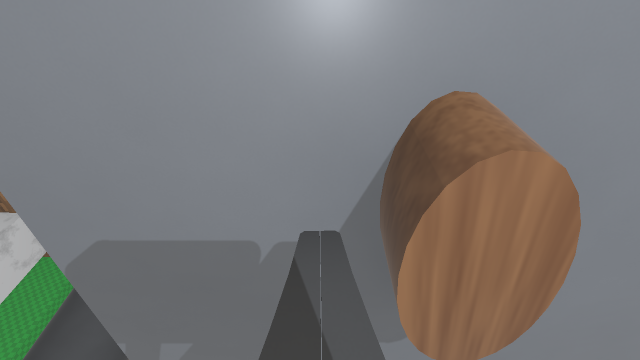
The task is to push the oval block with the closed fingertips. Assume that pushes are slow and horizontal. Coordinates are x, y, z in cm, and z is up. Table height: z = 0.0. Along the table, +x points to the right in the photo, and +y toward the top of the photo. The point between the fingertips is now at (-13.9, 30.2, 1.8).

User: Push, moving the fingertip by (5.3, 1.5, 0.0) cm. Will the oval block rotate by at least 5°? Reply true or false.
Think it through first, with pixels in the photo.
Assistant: The push goes from (320, 235) to (499, 200).
In the photo, it goes mostly right.
The center of mass is at (458, 251). Projected to the push's height, it's at (460, 255).
The push's line passes above the center of mass.
Pushing right, above the center of mass, turns it clockwise.
Answer: true

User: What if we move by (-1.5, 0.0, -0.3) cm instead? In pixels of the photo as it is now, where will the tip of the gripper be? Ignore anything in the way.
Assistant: (273, 229)

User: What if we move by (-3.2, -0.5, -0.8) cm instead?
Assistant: (228, 229)

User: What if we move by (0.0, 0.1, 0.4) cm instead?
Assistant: (320, 243)

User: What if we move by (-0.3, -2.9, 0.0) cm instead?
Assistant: (312, 287)

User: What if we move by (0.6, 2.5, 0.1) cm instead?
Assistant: (343, 174)

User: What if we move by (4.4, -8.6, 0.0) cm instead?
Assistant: (407, 352)
